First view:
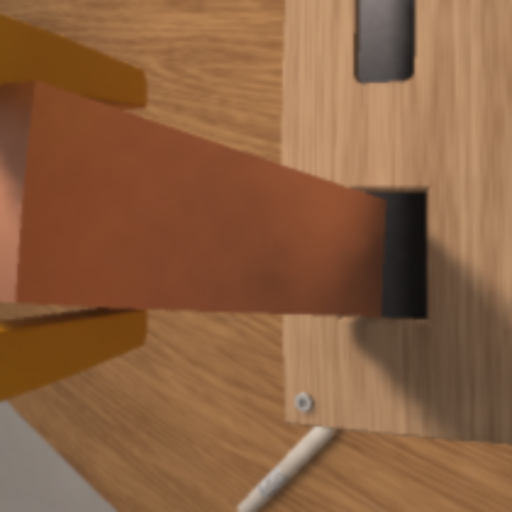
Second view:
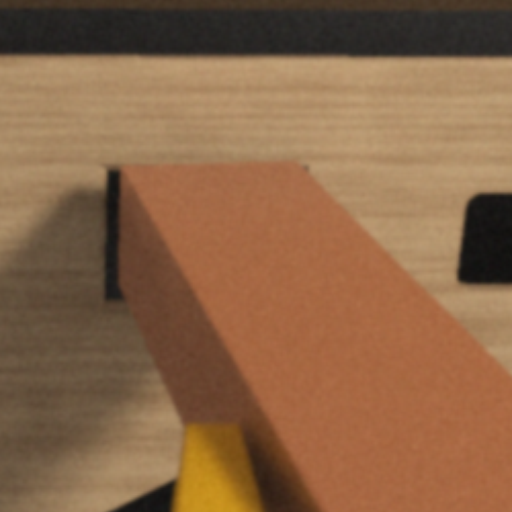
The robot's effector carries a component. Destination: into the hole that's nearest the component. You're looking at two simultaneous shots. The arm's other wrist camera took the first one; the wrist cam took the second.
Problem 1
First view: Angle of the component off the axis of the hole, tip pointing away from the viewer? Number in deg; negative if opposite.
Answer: 2

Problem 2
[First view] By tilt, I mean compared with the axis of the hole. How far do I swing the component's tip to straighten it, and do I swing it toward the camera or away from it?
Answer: 2°, toward the camera

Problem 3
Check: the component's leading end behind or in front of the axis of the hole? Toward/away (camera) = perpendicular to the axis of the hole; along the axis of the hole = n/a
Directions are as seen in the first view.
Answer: Behind

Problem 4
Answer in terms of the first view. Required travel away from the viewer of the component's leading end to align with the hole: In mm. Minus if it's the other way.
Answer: -4.7

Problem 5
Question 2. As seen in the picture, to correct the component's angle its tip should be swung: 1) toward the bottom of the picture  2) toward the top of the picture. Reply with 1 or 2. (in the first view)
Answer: 2

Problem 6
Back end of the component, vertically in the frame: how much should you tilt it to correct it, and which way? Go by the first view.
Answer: 7°, down
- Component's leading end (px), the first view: [347, 257]
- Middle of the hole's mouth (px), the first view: [382, 255]
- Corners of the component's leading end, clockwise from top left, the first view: [314, 200], [386, 200], [381, 316], [309, 313]
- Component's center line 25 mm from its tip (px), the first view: [287, 247]
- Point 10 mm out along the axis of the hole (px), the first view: [362, 258]
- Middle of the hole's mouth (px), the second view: [200, 240]
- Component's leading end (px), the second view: [206, 222]
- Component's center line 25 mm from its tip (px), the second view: [250, 286]
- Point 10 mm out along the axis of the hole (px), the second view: [207, 263]
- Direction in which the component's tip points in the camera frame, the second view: [-0.12, -0.44, 0.89]
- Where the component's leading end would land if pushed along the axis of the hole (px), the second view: [201, 207]
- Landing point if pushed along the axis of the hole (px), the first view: [362, 255]

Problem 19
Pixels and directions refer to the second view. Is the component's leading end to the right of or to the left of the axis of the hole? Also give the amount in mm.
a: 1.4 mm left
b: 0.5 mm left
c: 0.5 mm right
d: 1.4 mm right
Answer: d

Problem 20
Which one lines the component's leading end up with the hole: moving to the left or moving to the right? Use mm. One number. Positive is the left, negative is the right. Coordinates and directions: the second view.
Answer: 1.4
